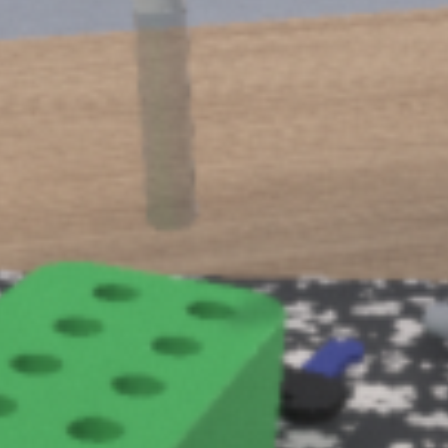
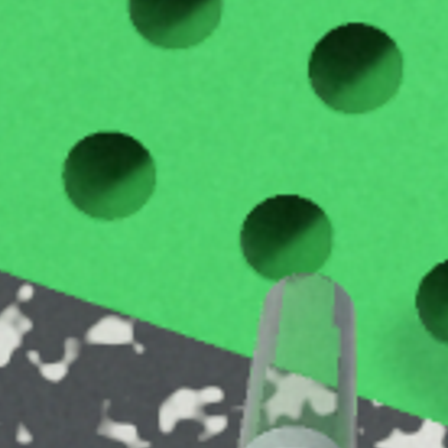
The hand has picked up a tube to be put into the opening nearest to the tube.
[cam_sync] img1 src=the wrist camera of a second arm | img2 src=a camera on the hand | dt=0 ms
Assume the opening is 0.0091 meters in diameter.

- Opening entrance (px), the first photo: (175, 345)
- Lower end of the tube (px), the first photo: (172, 221)
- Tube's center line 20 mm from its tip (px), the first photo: (165, 110)
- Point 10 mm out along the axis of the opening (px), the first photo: (179, 291)
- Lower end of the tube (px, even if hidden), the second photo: (308, 316)
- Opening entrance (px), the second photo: (286, 239)
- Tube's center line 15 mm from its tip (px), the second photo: (303, 374)
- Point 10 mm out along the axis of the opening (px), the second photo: (292, 280)
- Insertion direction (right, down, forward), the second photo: [0.00, -0.20, 0.98]
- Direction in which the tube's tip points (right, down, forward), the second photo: [0.09, -0.09, 0.99]
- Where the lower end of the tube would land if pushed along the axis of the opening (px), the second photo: (295, 221)
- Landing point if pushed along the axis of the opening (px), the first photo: (165, 342)

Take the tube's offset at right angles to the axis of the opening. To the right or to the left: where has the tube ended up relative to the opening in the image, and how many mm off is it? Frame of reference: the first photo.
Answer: To the left, 1.9 mm

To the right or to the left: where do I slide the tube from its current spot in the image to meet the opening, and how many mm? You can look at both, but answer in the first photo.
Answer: To the right, 1.9 mm

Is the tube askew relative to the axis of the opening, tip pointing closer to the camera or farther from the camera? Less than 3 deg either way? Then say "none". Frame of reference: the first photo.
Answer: Farther

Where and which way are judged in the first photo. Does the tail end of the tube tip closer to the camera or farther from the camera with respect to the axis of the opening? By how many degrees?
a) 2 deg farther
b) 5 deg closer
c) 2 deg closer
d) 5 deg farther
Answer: b

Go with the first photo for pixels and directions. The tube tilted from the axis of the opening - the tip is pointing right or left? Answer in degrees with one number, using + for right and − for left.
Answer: 6

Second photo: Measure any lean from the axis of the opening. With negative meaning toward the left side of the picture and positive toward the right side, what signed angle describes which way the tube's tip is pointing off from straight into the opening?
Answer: +4°
